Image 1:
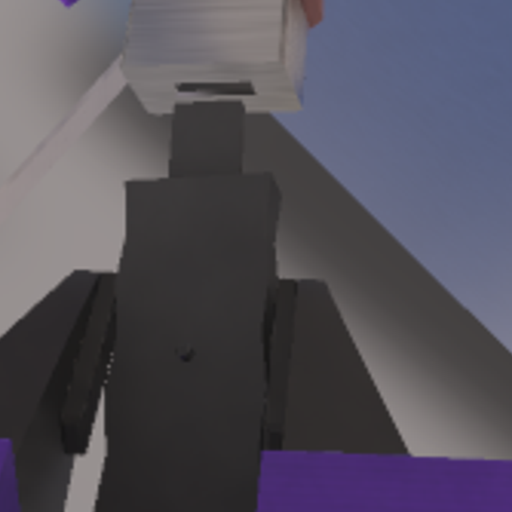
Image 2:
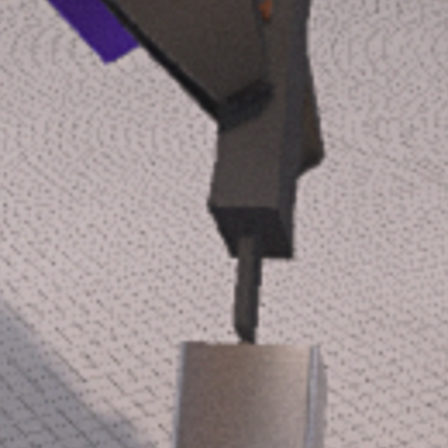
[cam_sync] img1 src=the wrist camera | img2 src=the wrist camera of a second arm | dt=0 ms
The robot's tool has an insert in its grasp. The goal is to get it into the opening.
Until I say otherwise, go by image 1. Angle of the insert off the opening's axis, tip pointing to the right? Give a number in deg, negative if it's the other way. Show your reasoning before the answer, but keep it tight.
Tip at (209, 103)
30 mm back along its center line: (190, 424)
If it were straight, that would be at (170, 424)
The difference has a component of 20.5 px to the right
At about 11.86 px/mm, that's 20.5 / 11.86 = 1.7 mm
Its back end leans asin(1.7 / 30) = 3° that way, so its tip points to the left
Answer: -3
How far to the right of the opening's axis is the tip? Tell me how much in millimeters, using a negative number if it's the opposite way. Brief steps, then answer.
Tip at (209, 103), opening at (212, 89)
Gap along the axis ≈ 2.3 mm
Pushed straight in, it lands at (211, 82)
Its miss has a component of 1.9 px to the left
Scale that way ≈ 10.02 px/mm
Offset = 1.9 / 10.02 = 0.2 mm
Answer: -0.2
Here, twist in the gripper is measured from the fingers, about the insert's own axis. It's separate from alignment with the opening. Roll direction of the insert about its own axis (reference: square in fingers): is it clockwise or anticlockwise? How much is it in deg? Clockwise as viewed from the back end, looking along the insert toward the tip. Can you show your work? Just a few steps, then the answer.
Across its tip, its midline runs from (175, 105) to (243, 101)
Square in the fingers, that would run from (174, 103) to (244, 103)
So it's rolled about 8° anticlockwise
Answer: anticlockwise, 8°
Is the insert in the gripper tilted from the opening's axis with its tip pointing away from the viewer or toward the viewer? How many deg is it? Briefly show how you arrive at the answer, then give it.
If it were straight, the insert would be seen about 65° from end-on
It's seen about 64° from end-on
Its back end leans 65 - 64 = 1° toward the viewer, so its tip points away from the viewer
Answer: away, 1°
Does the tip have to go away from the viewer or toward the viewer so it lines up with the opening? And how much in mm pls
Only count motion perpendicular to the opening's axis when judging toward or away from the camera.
away, 1.4 mm
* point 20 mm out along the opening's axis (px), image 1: (189, 286)
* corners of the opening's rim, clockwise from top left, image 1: (172, 85), (248, 83), (253, 93), (177, 94)
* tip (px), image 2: (244, 335)
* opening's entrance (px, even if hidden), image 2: (258, 362)
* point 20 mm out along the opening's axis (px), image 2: (275, 134)
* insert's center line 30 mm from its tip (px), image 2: (271, 15)
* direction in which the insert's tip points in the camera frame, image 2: [-0.04, 0.93, -0.36]
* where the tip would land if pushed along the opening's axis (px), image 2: (242, 362)
